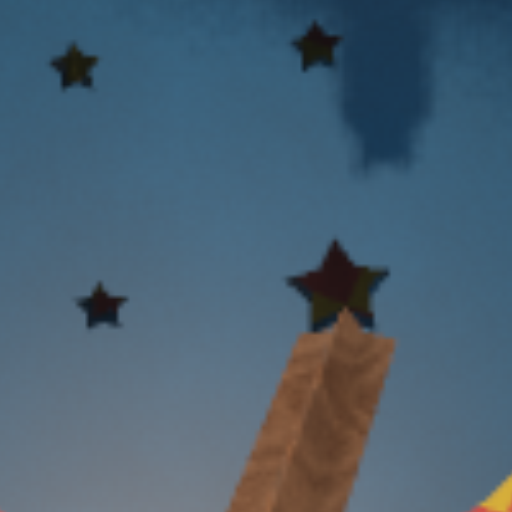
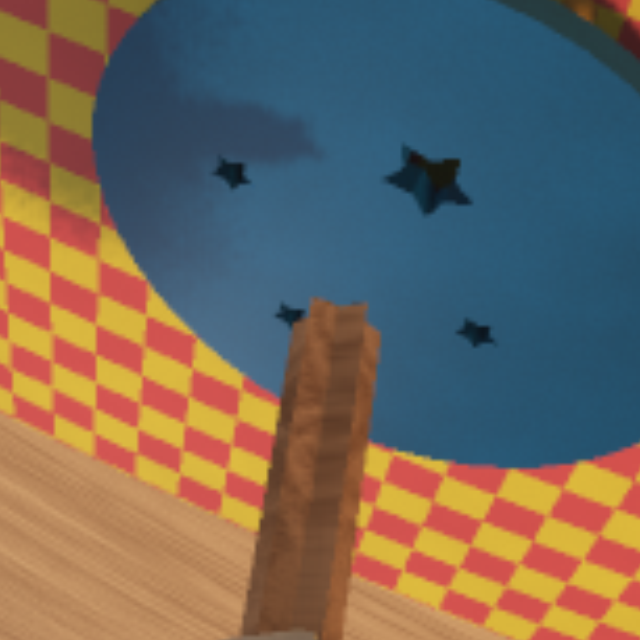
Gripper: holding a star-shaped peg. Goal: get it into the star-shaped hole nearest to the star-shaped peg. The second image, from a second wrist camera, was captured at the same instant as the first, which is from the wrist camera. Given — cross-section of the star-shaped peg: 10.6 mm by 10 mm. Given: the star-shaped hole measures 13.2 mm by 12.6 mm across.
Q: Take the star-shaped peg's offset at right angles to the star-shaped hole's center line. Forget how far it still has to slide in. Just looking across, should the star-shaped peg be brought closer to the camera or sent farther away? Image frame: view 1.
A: farther away
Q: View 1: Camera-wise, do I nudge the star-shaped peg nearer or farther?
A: farther
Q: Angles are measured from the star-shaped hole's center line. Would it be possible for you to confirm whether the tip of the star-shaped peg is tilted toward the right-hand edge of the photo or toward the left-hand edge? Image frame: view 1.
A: It is tilted toward the right-hand edge.
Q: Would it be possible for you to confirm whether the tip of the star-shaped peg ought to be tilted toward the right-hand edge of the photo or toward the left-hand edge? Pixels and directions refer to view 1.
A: It ought to be tilted toward the left-hand edge.
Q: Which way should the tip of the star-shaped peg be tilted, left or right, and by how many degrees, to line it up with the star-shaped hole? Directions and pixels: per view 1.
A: Left, 9 degrees
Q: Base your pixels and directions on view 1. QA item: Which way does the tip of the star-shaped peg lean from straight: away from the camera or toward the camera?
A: The tip leans 14° toward the camera.
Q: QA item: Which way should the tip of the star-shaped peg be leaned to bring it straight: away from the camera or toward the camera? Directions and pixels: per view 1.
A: The tip should be leaned 14° away from the camera.
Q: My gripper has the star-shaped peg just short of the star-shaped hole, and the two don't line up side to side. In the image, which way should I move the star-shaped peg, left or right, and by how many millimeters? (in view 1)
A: Left, 1.4 mm
